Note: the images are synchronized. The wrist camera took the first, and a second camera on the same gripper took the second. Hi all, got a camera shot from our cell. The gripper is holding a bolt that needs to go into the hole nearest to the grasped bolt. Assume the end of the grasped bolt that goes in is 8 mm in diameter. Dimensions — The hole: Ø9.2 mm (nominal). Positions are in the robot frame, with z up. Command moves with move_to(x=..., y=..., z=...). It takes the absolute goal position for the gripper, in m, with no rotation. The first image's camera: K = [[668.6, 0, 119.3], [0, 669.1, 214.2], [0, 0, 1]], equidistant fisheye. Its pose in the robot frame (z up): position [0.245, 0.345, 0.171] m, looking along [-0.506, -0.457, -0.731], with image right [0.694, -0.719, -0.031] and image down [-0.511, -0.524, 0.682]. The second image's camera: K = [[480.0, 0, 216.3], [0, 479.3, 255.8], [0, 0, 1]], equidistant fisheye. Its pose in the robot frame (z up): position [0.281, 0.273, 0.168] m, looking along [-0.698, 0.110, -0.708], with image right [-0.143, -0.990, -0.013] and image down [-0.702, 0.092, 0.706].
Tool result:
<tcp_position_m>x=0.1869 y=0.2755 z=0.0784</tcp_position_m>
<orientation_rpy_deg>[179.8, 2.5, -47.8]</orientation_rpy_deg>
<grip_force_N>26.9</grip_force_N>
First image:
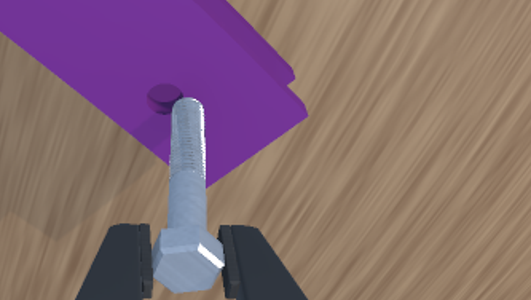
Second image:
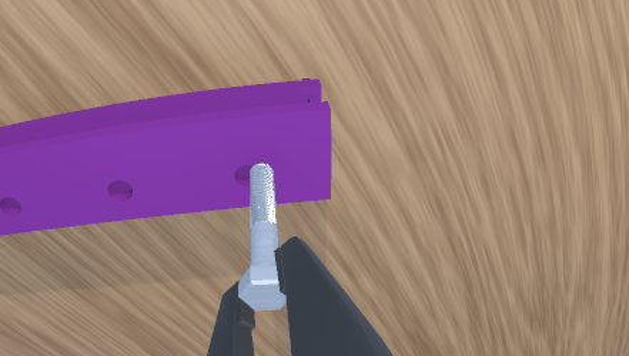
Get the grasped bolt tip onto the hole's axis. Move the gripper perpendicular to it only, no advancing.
move_to(x=0.1838, y=0.2803, z=0.0784)

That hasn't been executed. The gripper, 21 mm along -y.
move_to(x=0.1869, y=0.2545, z=0.0784)
